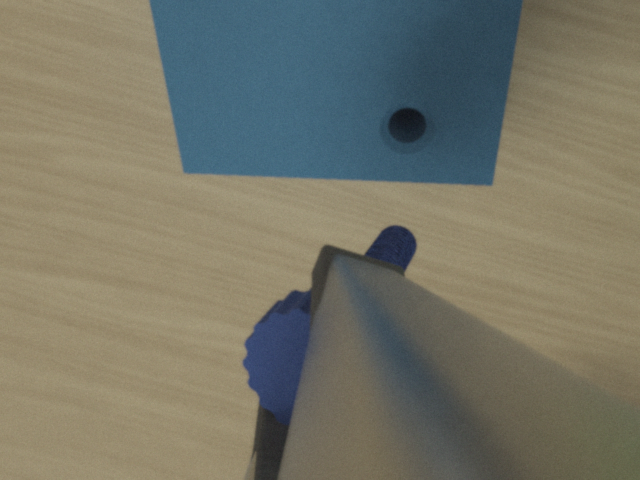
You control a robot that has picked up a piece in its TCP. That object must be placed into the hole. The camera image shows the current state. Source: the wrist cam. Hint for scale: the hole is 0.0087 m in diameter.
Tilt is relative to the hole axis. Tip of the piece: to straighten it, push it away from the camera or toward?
Toward
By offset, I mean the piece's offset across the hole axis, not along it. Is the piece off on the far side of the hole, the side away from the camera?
Yes
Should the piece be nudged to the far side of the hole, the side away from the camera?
No
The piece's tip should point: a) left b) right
a
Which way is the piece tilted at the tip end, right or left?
Right
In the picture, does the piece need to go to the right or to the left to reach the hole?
It needs to go to the right.
